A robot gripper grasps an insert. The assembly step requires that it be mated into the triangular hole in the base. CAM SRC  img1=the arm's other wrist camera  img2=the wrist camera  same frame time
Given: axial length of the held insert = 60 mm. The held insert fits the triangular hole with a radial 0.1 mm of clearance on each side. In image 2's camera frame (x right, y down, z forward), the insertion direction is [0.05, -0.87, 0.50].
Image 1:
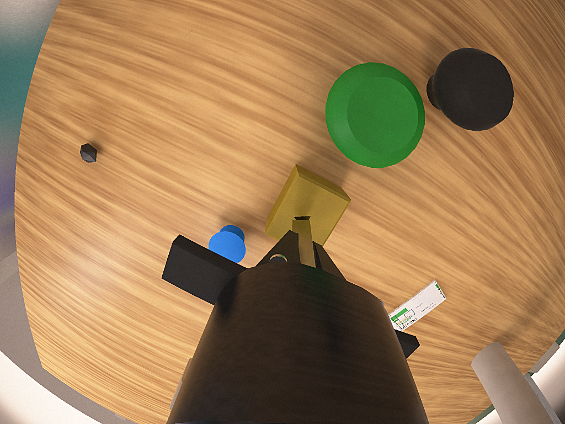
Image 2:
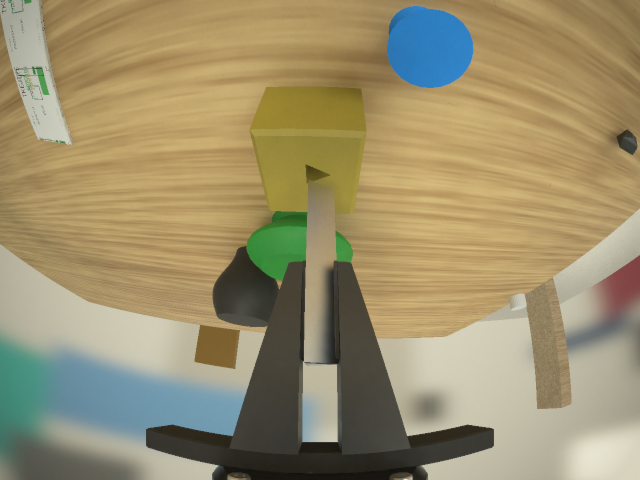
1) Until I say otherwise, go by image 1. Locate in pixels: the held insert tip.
[301, 224]
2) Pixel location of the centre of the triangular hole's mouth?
[302, 221]
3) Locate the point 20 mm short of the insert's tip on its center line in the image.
[301, 237]
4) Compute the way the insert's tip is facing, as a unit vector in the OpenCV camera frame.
[0.06, -0.32, 0.95]
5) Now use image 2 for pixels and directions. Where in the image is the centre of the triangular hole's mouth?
[314, 174]
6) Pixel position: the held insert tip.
[317, 188]
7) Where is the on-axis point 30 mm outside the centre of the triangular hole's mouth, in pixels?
[308, 243]
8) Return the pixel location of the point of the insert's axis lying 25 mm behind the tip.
[316, 249]
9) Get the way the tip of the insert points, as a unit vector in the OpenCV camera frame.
[0.00, -0.86, 0.50]
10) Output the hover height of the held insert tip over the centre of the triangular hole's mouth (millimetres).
7 mm
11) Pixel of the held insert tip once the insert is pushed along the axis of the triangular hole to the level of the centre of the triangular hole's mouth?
[318, 174]
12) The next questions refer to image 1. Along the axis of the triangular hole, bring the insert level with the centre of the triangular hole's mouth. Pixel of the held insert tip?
[300, 220]
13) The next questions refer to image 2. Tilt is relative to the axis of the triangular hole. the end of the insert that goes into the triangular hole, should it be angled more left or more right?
right
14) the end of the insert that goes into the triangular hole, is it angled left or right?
left
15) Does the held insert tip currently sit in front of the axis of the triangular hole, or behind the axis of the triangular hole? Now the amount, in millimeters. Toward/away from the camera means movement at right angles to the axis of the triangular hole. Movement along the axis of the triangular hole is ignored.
0 mm
